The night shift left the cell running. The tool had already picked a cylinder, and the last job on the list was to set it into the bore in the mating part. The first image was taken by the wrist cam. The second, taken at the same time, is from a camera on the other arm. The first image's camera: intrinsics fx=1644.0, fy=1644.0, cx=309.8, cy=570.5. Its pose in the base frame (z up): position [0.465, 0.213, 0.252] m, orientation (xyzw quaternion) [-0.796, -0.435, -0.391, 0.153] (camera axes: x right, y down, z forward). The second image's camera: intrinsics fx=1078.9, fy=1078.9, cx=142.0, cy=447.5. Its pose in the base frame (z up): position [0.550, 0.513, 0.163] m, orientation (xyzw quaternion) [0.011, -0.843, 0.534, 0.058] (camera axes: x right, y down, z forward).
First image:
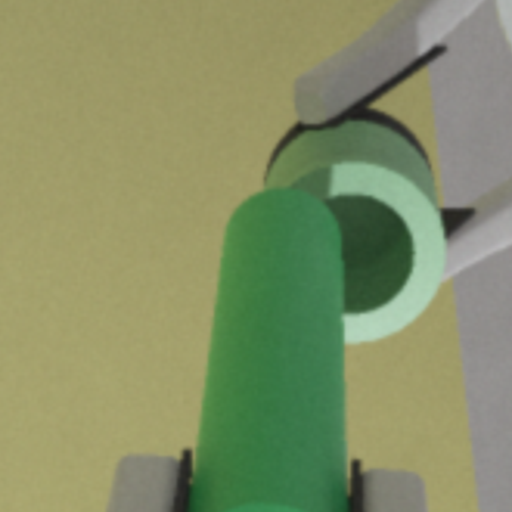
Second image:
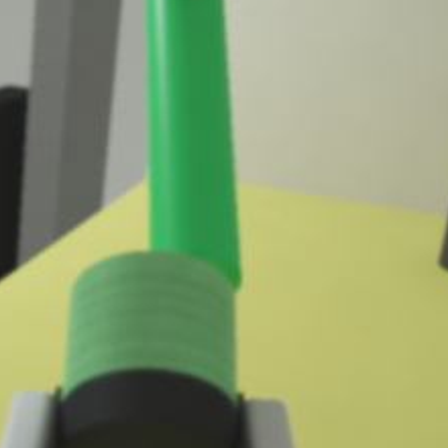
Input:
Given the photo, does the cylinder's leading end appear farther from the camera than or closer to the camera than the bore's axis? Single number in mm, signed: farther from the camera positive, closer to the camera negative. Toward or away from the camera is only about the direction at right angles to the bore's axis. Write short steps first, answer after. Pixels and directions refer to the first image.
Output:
The first image: tip at (282, 241), bore at (351, 255)
The second image: tip at (196, 286), bore at (152, 302)
Let g be the gap along the axis, d the offset away from the first image's camera, and s the offset to the right in the first image
s ≈ -8.6 mm
In the first image it looks -2.0 mm out along the axis: 0.35 g + 0.94 d + 0.05 s = -2.0
In the second image it looks 2.6 mm out along the axis: 0.81 g - 0.13 d + 0.57 s = 2.6
Solving: g = 8.5 mm, d = -4.8 mm
Answer: -4.8

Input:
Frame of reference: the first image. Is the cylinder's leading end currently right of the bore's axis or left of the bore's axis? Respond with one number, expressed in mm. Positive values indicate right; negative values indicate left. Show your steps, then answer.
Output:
Tip at (282, 241), bore at (351, 255)
Gap along the axis ≈ 8.5 mm
Pushed straight in, it lands at (284, 218)
Its miss has a component of 67.6 px left
Scale that way ≈ 7.84 px/mm
Offset = 67.6 / 7.84 = 8.6 mm
Answer: -8.6

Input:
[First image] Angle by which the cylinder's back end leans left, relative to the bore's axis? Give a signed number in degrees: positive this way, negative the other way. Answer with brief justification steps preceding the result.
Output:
Tip at (282, 241)
50 mm back along its center line: (272, 439)
If it were straight, that would be at (271, 421)
The difference has a component of 0.8 px right
At about 10.34 px/mm, that's 0.8 / 10.34 = 0.1 mm
Its back end leans asin(0.1 / 50) = 0° that way
Answer: 0
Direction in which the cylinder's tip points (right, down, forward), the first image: [0.01, -0.55, 0.83]
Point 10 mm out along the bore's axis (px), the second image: (154, 247)
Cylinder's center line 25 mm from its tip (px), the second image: (191, 164)
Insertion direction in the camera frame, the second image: [-0.03, 0.88, -0.47]
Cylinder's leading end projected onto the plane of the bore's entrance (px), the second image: (195, 332)

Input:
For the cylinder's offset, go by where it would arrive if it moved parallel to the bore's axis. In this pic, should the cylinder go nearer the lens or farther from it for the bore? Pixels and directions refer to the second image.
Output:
Nearer

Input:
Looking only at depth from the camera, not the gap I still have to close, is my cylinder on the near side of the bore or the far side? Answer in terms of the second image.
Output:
It's on the far side.

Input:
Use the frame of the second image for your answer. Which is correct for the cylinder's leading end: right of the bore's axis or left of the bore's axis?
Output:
Right
